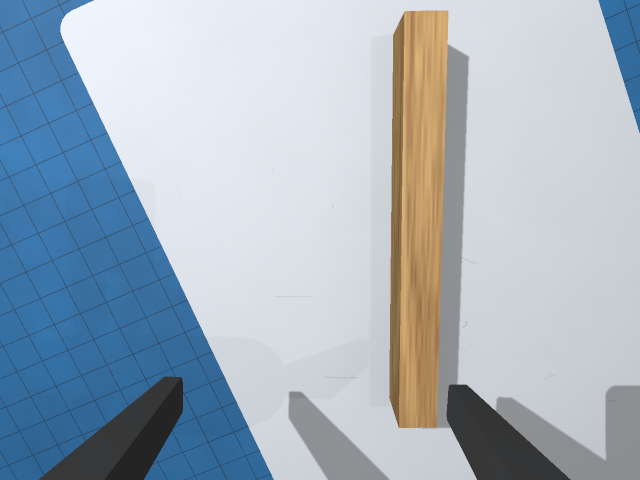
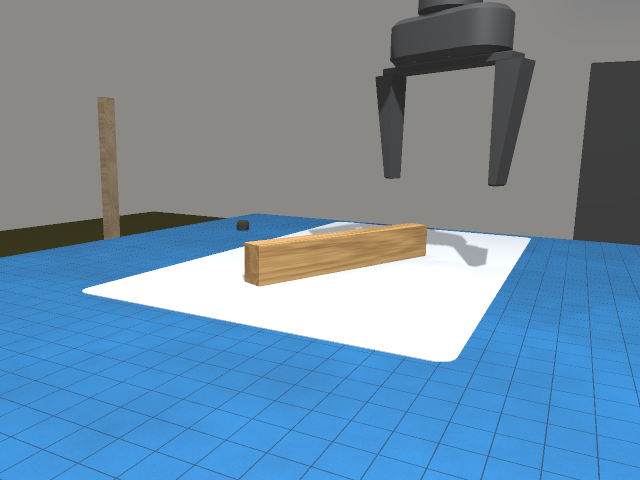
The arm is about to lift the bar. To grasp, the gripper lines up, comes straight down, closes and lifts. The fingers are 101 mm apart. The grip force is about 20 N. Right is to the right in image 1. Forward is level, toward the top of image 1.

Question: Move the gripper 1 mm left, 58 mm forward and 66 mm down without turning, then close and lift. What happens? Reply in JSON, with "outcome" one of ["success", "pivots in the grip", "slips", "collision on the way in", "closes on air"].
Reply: {"outcome": "collision on the way in"}
